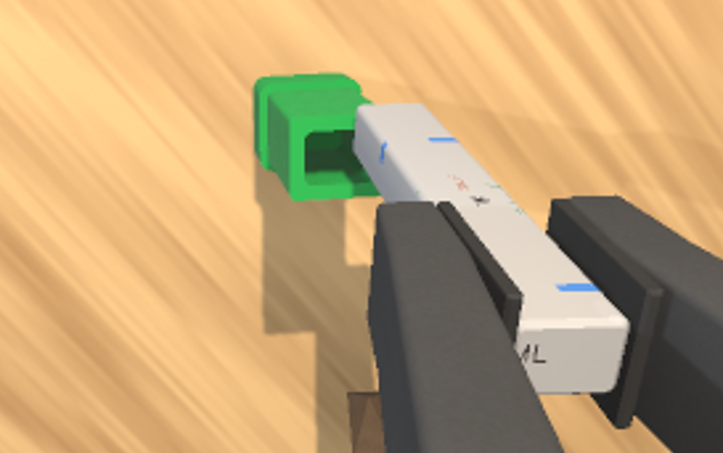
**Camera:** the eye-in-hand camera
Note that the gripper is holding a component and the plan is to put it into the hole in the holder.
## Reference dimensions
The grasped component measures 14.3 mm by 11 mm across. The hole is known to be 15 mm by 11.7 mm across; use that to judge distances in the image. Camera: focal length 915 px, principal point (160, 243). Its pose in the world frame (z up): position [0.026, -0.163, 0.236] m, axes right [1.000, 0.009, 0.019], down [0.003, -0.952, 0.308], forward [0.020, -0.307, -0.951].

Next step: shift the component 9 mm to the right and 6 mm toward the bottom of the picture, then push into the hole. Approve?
Not yet. That move goes the wrong way. Tilt the component's rear end 8 degrees toward the top of the picture, pivoting on its leading end. Move the component 9 mm to the left and 6 mm toward the bottom of the picture. Then push it straight in.

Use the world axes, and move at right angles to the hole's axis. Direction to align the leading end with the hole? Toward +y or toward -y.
-y

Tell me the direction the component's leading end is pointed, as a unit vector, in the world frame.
[-0.01, 0.14, -0.99]

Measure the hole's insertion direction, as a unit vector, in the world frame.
[0.00, 0.00, -1.00]
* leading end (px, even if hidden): (388, 128)
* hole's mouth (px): (340, 157)
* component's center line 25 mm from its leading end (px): (422, 172)
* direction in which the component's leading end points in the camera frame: [-0.02, -0.43, 0.90]
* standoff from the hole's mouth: 1 mm
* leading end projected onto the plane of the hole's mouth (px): (387, 127)
